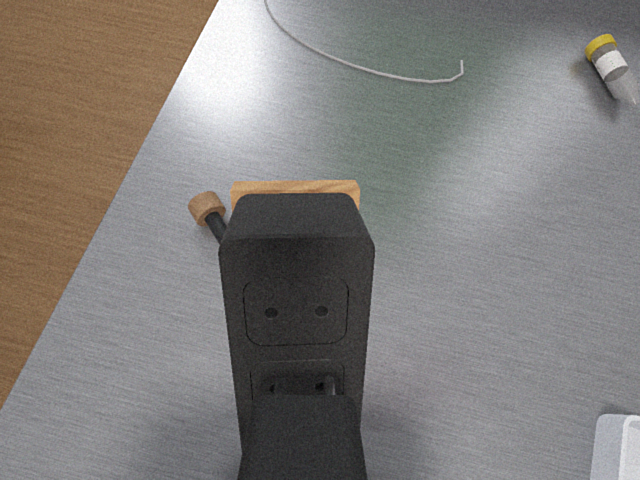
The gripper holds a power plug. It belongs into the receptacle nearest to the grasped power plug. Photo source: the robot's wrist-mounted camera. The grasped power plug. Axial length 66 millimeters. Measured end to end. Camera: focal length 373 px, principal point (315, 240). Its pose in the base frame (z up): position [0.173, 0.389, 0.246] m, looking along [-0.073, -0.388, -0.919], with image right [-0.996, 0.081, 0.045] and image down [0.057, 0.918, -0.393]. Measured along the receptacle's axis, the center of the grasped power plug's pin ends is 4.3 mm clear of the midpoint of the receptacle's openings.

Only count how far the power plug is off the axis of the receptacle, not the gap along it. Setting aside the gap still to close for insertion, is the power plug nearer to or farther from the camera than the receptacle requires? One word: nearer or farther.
nearer
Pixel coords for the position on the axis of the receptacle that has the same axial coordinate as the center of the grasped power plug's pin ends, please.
(298, 396)
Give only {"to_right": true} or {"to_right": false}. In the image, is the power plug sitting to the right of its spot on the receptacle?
{"to_right": true}
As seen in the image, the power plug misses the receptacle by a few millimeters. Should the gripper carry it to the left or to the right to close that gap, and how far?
To the left, 2.9 mm
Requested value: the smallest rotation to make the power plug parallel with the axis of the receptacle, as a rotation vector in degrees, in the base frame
[-4, -2, 2]
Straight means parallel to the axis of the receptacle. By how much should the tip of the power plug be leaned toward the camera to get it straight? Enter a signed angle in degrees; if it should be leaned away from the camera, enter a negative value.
4°
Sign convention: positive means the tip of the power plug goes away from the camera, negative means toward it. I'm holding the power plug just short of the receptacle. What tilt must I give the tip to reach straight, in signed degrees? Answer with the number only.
-4
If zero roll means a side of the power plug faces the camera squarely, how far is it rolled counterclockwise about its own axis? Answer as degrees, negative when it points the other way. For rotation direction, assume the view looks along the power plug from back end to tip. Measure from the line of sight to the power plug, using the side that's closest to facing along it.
+1
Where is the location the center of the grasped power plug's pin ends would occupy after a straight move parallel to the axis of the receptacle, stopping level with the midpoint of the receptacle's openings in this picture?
(304, 371)
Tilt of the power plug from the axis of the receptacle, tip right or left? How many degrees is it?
3° right
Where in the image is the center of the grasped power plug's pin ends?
(304, 379)
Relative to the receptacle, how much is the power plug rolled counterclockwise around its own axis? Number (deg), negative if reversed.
0
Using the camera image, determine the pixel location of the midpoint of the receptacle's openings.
(297, 388)
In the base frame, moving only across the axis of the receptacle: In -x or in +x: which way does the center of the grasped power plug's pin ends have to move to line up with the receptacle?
+x
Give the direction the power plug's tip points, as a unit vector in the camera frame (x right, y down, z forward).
[-0.01, -0.36, 0.93]
